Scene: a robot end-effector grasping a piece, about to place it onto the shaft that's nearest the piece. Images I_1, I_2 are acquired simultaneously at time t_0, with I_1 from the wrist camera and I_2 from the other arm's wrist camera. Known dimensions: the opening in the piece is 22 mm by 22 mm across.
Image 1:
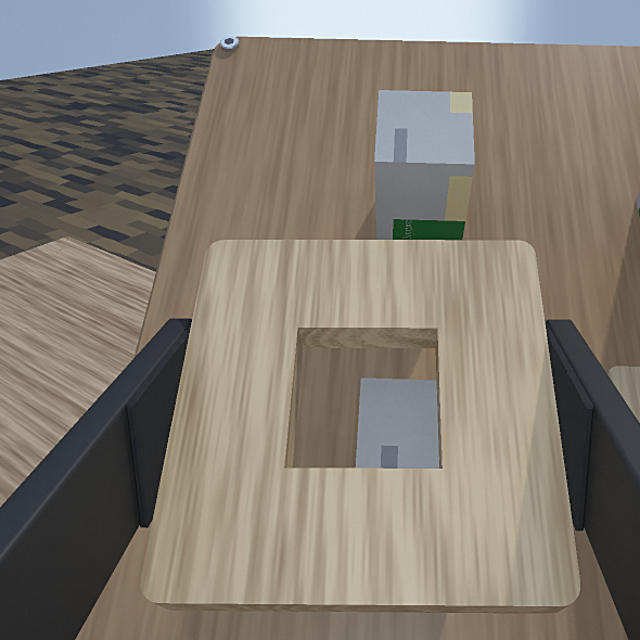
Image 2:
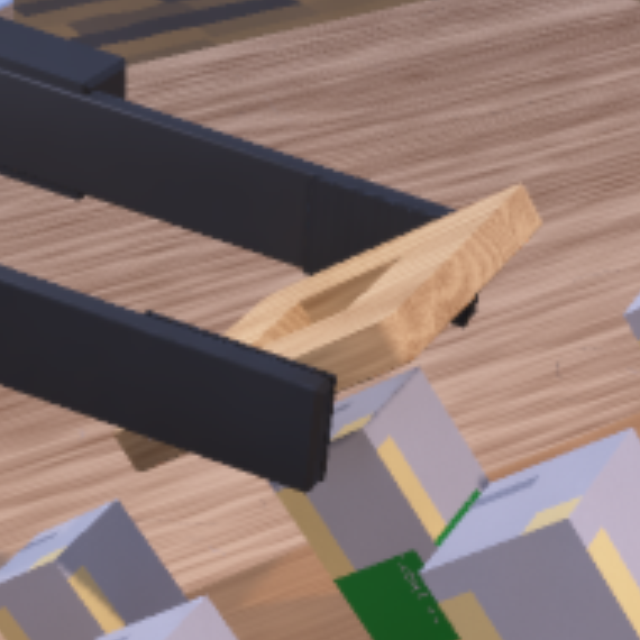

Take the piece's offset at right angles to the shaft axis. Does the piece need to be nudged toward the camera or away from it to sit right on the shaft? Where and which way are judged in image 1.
Toward it
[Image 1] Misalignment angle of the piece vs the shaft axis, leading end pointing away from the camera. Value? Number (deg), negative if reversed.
-2
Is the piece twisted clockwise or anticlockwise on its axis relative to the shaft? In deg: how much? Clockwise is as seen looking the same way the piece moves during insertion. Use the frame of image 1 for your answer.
anticlockwise, 2 degrees
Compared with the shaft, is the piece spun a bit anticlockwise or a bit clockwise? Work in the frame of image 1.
anticlockwise
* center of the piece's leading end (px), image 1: [367, 411]
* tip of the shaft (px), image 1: [421, 440]
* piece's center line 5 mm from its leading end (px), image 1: [366, 399]
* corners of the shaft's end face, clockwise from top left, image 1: [361, 377], [483, 381], [489, 510], [353, 505]
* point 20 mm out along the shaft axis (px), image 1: [427, 397]
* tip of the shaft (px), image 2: [340, 417]
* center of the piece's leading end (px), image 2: [344, 345]
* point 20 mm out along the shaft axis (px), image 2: [270, 308]
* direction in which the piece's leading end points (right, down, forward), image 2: [0.45, 0.80, 0.39]
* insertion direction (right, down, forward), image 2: [0.48, 0.79, 0.39]
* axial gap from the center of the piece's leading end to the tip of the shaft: 8.2 mm
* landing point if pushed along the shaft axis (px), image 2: [372, 389]
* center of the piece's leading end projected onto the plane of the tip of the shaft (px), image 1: [368, 428]
